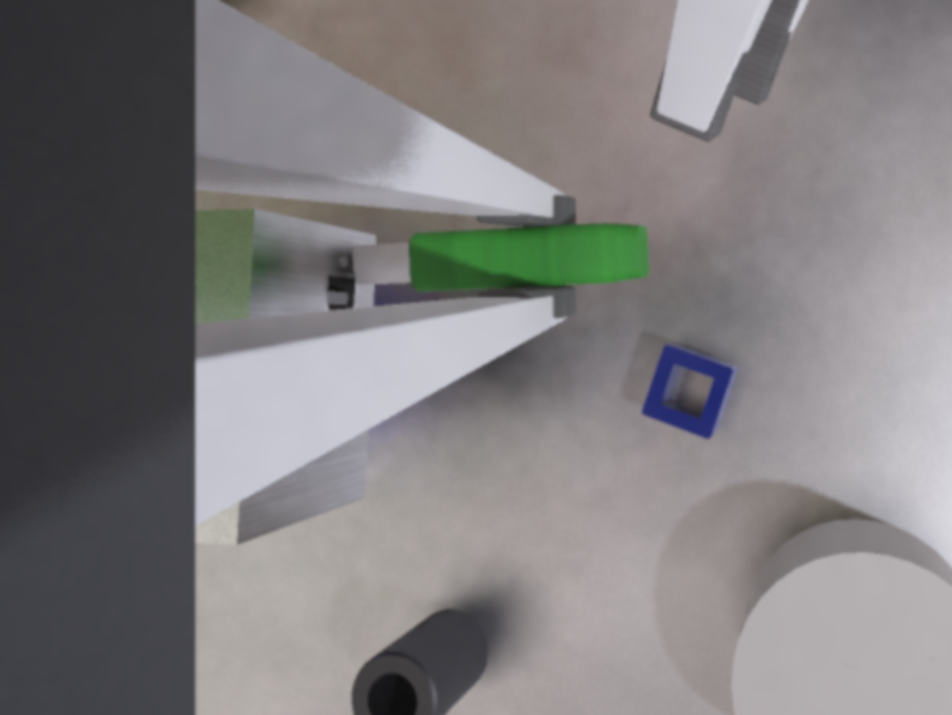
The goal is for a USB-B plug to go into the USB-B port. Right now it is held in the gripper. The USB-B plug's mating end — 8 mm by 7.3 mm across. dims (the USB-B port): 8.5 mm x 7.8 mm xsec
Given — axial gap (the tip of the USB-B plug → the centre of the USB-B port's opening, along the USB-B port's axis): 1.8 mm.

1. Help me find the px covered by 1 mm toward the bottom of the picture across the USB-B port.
5.4

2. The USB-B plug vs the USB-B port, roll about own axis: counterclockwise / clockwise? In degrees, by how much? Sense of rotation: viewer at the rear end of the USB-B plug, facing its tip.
Counterclockwise, 5.4 degrees

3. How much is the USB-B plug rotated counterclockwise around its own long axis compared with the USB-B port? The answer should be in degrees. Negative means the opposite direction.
5.4

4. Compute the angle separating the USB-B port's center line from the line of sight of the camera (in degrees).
56.8 degrees

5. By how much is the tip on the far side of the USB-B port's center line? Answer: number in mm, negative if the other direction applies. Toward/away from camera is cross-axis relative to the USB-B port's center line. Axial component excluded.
4.2

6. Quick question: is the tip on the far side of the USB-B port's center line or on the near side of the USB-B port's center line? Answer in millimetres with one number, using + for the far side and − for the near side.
4.2

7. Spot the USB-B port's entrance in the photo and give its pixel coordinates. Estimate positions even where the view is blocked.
(341,298)

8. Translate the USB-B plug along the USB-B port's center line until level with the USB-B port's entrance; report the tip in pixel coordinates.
(354,265)

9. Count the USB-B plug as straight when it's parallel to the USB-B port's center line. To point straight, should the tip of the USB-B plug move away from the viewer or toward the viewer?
away

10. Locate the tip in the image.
(363,265)

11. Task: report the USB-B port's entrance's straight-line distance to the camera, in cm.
15.8 cm

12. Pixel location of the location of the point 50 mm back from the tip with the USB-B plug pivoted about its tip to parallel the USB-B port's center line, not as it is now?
(619,261)

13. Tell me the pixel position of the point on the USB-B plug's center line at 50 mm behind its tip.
(623,252)
